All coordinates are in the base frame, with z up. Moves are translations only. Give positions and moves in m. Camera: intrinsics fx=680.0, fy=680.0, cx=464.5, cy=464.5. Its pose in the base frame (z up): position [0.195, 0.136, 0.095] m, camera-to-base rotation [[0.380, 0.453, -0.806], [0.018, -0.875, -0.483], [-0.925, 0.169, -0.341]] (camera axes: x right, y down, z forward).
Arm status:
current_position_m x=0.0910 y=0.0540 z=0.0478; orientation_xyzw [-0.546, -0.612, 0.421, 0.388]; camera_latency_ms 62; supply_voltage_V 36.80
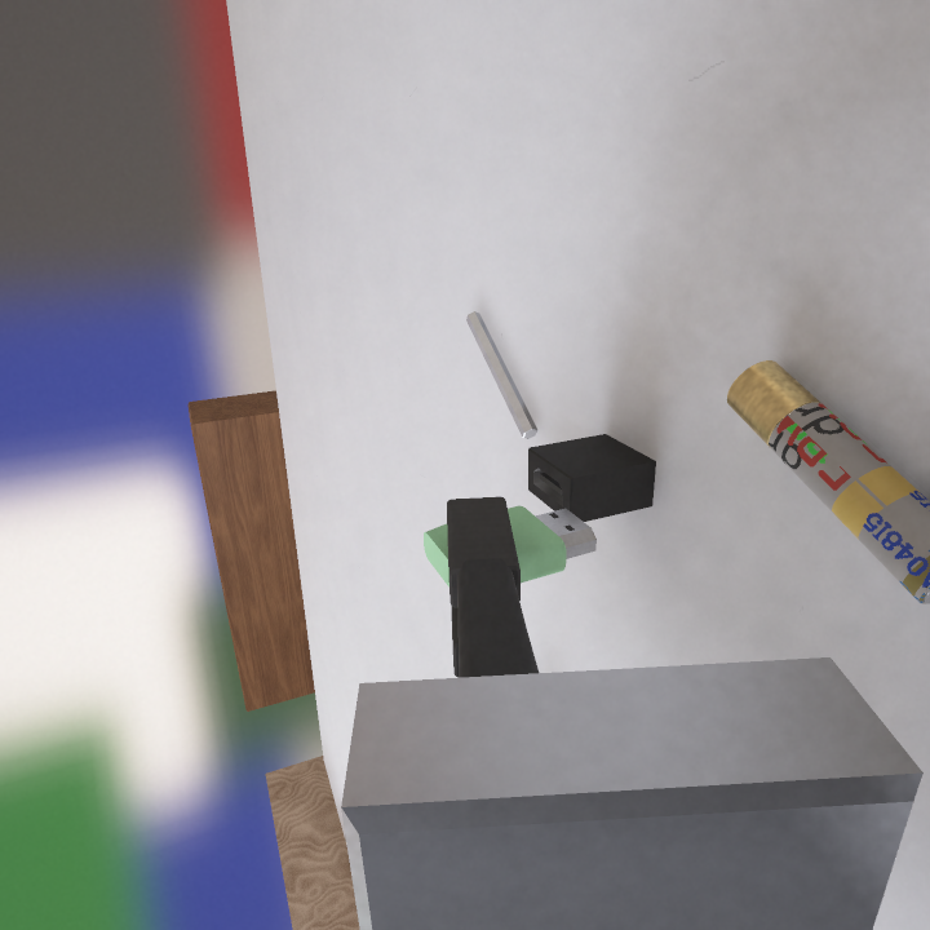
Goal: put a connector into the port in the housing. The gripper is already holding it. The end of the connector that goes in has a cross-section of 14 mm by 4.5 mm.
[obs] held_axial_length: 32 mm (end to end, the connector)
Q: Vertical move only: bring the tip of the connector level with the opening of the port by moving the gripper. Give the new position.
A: x=0.0910 y=0.0540 z=0.0455
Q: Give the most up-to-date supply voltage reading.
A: 36.80 V
